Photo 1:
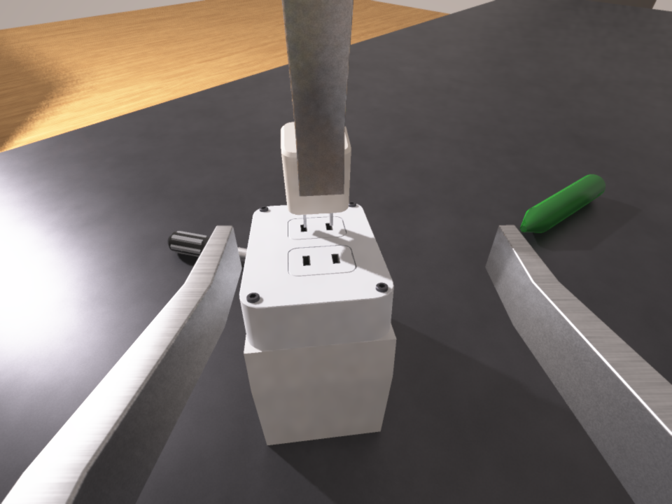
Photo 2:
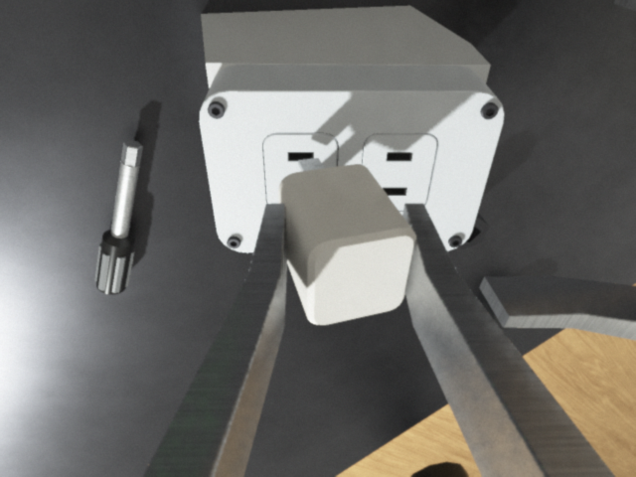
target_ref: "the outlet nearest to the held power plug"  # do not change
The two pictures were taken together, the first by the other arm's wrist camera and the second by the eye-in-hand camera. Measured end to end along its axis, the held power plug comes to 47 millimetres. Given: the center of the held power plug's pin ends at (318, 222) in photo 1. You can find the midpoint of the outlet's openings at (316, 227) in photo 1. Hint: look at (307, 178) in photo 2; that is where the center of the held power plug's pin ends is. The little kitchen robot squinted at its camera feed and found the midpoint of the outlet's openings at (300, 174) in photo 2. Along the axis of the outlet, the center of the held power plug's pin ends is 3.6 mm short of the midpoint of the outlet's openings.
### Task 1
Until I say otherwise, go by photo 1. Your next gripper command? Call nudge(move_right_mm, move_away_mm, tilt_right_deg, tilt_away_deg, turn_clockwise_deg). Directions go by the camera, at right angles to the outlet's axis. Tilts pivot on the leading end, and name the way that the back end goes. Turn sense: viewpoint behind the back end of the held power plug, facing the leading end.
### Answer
nudge(-0.9, 2.1, 0, 15, 0)
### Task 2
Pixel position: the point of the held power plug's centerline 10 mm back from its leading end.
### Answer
(317, 207)
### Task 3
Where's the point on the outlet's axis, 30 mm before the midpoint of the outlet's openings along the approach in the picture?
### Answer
(313, 169)
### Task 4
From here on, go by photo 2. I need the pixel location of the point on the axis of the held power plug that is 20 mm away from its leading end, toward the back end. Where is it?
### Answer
(327, 216)
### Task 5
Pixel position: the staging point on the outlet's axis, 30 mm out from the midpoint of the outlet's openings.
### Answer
(300, 233)
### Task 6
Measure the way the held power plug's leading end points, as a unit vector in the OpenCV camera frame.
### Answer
[-0.29, -0.61, 0.74]
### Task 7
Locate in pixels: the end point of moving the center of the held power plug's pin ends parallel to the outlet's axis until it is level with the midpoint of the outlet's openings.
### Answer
(307, 172)
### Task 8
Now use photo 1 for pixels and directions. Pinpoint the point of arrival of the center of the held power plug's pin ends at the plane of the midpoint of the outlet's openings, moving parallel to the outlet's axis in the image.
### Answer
(318, 229)
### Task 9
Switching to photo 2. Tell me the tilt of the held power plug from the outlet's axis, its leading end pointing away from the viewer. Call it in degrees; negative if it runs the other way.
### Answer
0
